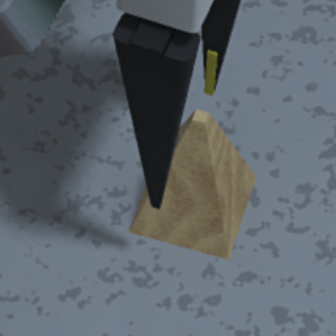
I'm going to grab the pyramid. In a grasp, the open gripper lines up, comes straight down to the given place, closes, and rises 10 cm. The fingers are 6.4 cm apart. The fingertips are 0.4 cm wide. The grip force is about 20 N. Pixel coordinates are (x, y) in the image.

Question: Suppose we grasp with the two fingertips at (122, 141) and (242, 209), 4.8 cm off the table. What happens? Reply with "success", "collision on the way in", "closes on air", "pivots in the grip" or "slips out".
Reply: closes on air
